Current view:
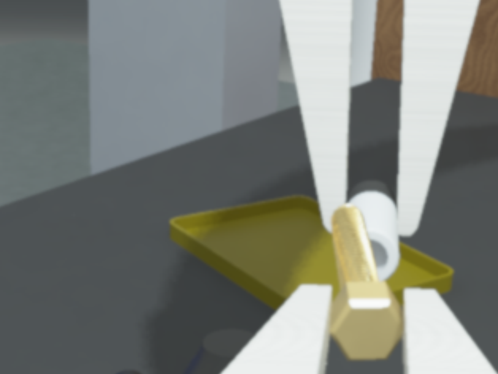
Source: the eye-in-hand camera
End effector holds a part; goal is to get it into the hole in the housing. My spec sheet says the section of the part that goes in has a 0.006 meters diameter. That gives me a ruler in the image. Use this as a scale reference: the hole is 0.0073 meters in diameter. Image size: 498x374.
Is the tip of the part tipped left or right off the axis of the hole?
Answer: Left
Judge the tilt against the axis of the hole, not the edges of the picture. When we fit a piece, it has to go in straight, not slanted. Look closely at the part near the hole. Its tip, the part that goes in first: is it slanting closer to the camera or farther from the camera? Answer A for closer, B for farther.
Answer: A
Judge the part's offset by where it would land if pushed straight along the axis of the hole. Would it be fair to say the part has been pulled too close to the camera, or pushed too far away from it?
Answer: pulled
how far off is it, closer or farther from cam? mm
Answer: closer, 10.1 mm
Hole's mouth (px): (368, 257)
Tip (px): (347, 219)
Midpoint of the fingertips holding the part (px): (367, 305)
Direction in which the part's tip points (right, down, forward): [-0.08, -0.37, 0.93]
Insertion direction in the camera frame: [0.04, -0.28, 0.96]
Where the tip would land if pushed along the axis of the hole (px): (349, 203)
